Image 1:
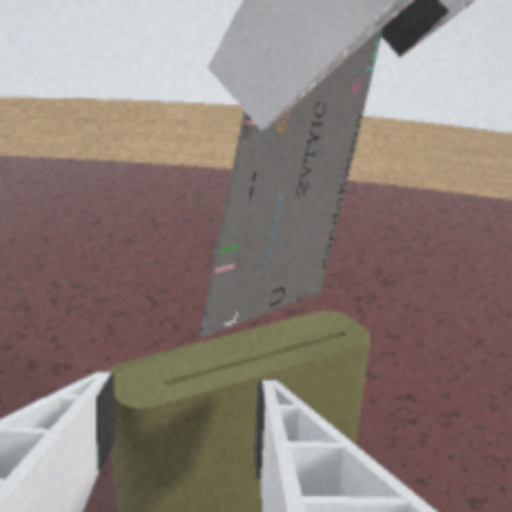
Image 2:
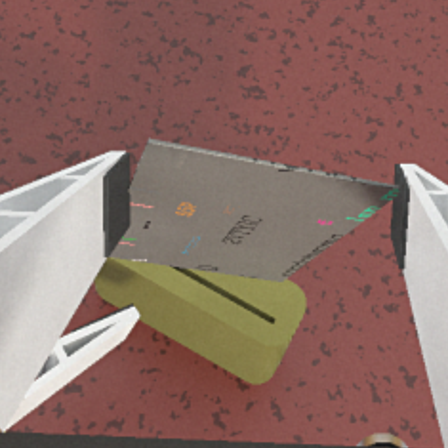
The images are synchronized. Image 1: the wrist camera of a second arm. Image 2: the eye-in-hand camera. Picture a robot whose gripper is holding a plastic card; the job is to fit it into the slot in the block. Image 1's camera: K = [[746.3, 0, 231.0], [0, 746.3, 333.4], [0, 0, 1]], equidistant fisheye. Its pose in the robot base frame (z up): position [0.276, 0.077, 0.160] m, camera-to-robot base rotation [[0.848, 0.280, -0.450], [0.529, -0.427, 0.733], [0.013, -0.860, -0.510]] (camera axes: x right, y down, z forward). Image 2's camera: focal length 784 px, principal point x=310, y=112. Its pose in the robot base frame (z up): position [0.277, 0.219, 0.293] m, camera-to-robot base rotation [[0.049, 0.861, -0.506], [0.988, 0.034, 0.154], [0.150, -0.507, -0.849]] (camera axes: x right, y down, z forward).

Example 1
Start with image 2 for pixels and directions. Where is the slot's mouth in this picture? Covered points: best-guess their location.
x=197, y=278
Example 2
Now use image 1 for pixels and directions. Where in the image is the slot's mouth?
x=260, y=356
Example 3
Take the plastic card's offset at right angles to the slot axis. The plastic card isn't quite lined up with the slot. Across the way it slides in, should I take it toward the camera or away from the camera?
away
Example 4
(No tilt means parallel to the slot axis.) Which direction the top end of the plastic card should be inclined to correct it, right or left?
It should be inclined to the left.
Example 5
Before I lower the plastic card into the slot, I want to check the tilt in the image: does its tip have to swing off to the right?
Yes
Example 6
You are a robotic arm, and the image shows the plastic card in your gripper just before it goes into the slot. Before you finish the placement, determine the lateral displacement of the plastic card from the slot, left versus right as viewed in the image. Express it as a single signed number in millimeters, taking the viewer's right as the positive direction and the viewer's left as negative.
+1.1 mm
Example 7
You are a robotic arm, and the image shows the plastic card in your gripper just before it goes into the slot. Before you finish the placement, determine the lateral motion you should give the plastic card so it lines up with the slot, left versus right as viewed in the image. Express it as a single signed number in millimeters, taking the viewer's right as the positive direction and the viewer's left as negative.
-1.1 mm
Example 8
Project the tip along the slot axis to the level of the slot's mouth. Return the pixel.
x=264, y=361
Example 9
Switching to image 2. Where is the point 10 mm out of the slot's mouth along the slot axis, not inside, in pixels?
x=198, y=267
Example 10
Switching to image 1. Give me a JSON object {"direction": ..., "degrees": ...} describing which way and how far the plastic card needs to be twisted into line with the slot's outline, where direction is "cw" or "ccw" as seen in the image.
{"direction": "cw", "degrees": 25}
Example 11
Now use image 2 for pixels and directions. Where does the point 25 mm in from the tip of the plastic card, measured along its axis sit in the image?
x=213, y=245
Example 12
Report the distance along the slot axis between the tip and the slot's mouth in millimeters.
14.6 mm
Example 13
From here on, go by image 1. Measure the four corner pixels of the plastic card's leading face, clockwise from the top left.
x=203, y=335, x=314, y=292, x=317, y=294, x=206, y=336
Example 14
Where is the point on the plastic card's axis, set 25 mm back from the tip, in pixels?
x=287, y=218
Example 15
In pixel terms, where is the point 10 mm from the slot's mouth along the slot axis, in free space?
x=261, y=324
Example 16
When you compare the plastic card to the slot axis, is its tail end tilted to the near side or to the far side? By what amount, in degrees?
7° to the far side
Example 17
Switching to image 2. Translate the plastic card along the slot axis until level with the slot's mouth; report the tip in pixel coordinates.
x=193, y=284
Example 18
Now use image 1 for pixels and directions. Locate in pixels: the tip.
x=266, y=312
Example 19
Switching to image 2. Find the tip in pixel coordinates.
x=194, y=268
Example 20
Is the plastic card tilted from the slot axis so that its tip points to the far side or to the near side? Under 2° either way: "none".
far side
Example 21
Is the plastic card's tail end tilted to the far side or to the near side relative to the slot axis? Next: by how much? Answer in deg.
5° to the near side
